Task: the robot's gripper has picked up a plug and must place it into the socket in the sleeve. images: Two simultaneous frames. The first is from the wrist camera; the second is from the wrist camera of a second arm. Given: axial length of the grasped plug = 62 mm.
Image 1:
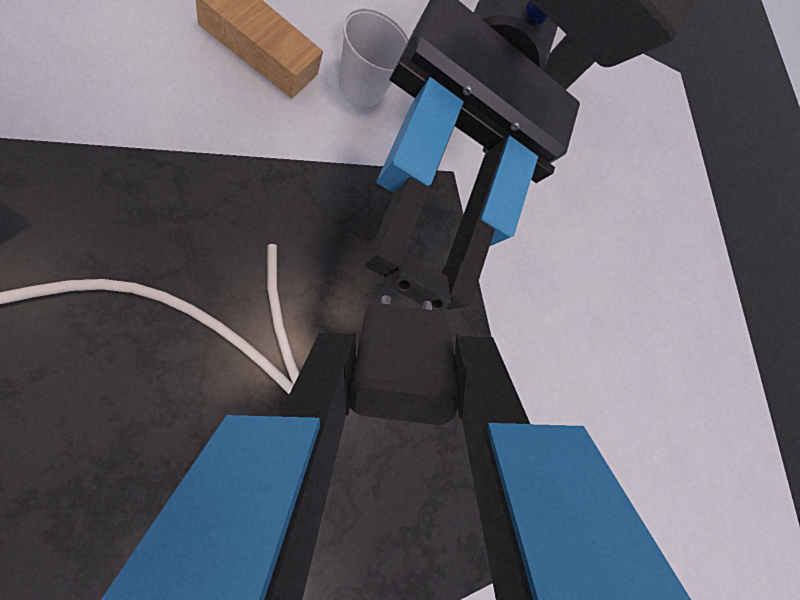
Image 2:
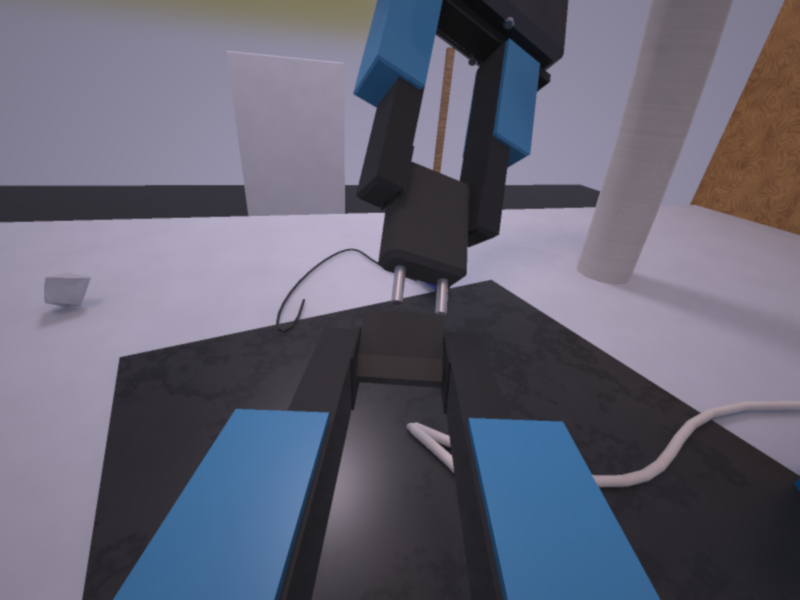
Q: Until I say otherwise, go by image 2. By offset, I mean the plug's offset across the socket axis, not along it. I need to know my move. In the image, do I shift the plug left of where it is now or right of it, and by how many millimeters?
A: Left of it, 5.6 mm
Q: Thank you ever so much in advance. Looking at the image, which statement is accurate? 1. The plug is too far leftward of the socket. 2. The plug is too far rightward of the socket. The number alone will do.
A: 2
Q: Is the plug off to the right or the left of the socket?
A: It's off to the right.
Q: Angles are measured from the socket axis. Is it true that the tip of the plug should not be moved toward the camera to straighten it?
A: No
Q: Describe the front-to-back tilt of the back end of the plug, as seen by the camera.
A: Leaning toward the camera
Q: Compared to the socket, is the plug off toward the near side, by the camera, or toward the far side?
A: Toward the far side, 3.7 mm.
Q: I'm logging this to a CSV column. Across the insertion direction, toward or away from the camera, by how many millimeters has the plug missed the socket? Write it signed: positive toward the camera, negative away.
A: -3.7
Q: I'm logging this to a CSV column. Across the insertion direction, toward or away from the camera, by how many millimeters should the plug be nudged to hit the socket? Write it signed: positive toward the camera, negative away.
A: 3.7
